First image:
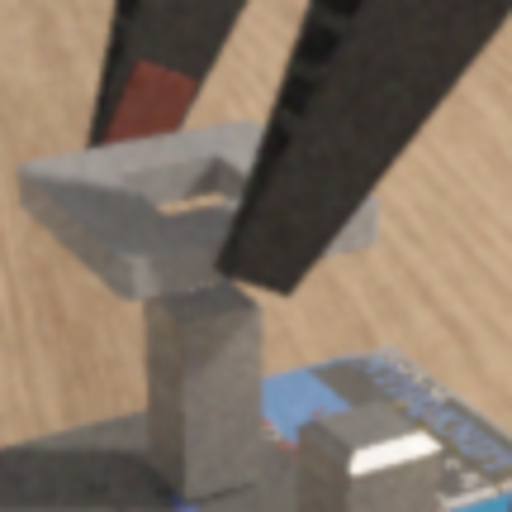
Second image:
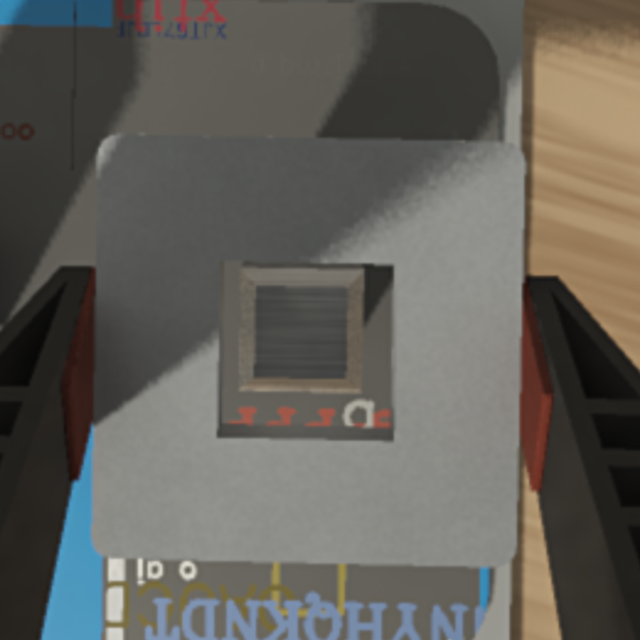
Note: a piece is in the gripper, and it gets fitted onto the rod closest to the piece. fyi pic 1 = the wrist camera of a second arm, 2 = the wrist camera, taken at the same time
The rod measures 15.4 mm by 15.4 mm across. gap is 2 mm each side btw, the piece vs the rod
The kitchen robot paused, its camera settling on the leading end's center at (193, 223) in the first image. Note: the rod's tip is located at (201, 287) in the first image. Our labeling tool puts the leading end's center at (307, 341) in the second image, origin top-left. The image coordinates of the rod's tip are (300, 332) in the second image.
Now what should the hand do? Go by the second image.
It's lined up and straight, so guide it straight on.
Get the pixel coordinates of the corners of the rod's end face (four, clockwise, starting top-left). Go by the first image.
(157, 281), (215, 268), (246, 292), (186, 306)
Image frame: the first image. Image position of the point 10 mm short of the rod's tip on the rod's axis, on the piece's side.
(200, 233)
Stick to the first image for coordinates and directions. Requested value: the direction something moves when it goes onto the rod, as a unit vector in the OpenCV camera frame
[0.02, 0.89, 0.45]
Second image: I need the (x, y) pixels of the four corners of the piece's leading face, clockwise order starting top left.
(108, 134), (515, 141), (506, 547), (101, 538)
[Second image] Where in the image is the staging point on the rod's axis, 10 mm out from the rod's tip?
(300, 345)
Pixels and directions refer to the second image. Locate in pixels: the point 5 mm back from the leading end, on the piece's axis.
(307, 348)
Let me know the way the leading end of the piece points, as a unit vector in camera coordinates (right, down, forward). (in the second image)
[0.01, -0.02, 1.00]
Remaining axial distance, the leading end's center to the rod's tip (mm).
11.6 mm
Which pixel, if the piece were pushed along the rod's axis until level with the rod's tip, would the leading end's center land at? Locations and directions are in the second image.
(307, 326)
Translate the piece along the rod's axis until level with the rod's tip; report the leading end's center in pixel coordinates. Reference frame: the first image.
(195, 286)
